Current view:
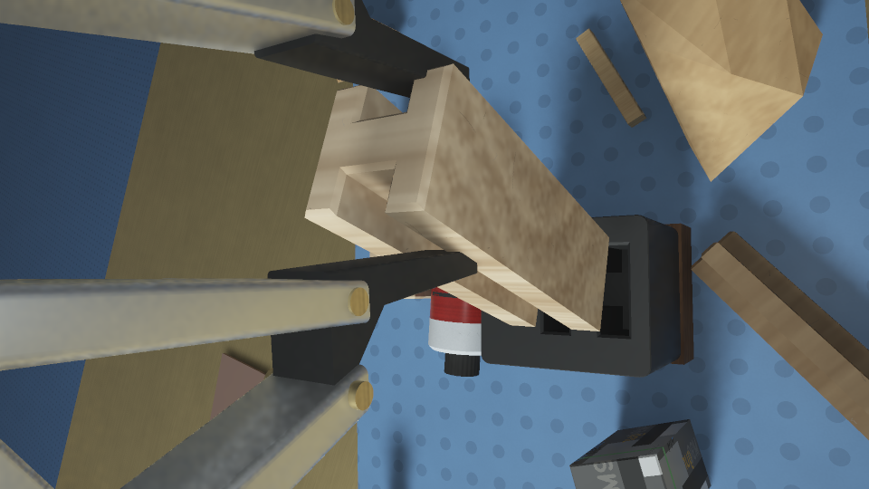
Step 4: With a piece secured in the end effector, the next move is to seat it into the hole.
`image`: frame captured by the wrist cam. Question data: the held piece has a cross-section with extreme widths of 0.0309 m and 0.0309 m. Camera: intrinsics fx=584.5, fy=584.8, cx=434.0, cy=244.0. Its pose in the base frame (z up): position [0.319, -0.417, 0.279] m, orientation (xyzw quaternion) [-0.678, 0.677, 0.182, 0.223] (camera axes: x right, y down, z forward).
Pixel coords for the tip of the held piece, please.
(560, 283)
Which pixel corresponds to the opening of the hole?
(583, 289)
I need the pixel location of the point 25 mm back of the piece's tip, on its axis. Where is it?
(529, 259)
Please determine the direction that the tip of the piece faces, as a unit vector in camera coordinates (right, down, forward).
[0.54, 0.34, 0.77]
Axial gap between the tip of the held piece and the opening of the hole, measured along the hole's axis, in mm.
22.4 mm
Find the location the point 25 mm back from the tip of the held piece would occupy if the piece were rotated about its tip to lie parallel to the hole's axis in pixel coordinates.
(529, 283)
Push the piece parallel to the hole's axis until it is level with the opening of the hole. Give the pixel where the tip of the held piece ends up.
(582, 283)
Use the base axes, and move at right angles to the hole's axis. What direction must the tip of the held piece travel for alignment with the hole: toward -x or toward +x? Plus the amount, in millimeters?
-x, 2.3 mm
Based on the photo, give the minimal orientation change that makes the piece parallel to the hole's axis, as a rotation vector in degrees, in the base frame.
[1, -16, 0]
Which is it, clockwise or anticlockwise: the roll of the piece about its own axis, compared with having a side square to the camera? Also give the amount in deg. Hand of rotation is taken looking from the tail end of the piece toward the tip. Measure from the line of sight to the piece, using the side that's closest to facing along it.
anticlockwise, 34°
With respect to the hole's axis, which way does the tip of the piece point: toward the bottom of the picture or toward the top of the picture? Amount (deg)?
down, 16°
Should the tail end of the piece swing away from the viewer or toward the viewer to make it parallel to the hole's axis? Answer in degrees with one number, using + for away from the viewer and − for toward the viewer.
-1
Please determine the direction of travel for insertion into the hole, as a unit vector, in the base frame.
[0.00, 0.00, -1.00]
